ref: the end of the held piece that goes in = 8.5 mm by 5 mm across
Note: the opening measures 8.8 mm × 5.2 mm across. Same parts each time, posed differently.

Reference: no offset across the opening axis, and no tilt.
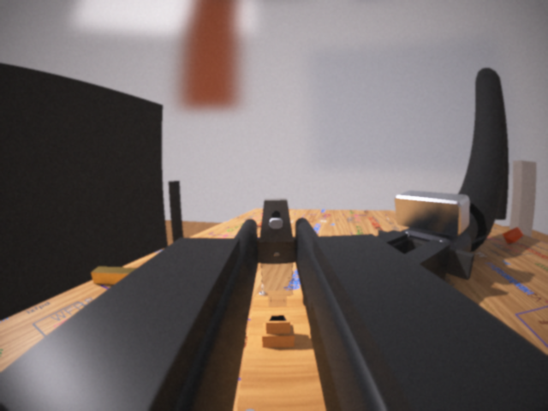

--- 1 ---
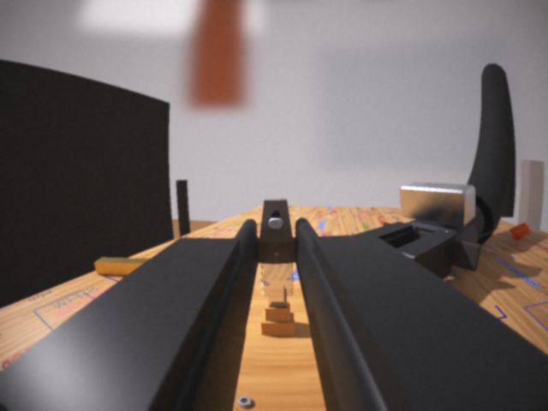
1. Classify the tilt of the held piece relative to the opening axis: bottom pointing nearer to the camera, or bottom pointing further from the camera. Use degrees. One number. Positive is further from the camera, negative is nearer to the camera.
0
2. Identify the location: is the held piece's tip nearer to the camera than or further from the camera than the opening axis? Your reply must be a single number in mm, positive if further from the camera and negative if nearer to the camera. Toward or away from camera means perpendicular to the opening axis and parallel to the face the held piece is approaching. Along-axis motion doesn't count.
0.0
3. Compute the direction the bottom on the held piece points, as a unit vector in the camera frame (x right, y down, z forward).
[0.02, 0.99, 0.13]
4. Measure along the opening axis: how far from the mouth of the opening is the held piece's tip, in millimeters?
0.2 mm

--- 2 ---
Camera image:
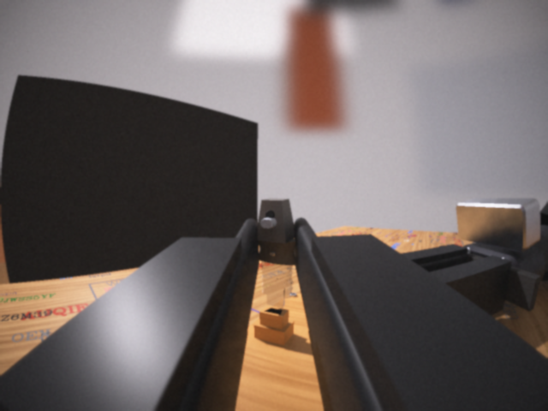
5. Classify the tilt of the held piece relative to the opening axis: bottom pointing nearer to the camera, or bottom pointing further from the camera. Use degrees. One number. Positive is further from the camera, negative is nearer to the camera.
5
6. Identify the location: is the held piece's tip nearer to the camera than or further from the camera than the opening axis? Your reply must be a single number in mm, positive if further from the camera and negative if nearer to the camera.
2.1
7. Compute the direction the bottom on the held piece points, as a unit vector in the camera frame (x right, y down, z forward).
[0.02, 0.99, 0.13]
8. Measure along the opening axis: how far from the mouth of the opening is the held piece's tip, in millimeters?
2.6 mm
